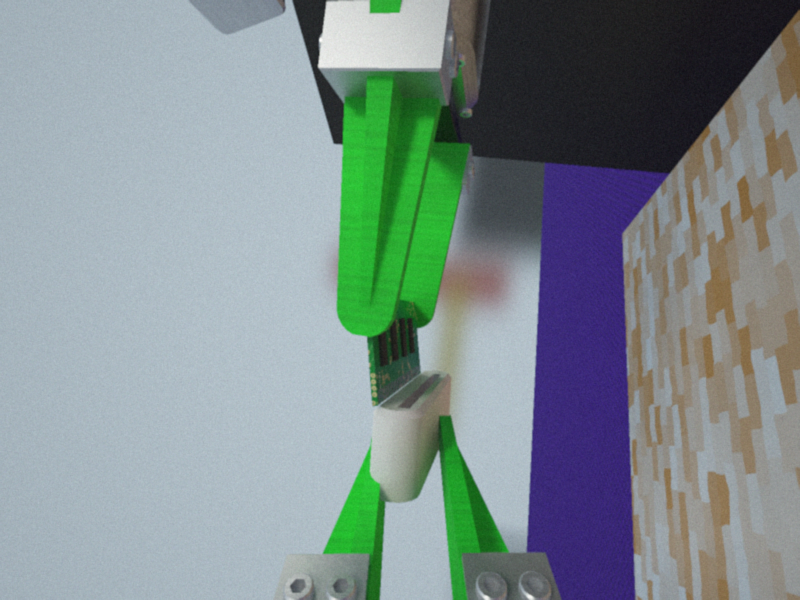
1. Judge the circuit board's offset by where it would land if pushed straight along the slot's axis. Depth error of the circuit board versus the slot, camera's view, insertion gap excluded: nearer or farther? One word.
nearer

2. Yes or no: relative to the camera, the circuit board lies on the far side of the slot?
No

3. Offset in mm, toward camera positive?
3 mm

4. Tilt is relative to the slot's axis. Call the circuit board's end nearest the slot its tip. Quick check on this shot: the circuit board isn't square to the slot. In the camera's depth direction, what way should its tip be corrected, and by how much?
Away from the camera, 2°

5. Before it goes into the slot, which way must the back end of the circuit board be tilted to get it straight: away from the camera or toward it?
The back end must be tilted 2° toward the camera.

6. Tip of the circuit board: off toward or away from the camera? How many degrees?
Toward, 2°

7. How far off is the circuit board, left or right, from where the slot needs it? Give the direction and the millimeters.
8 mm left

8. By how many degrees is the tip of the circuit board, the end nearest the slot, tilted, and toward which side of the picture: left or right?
8° to the right

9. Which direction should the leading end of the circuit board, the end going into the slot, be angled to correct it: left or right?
left
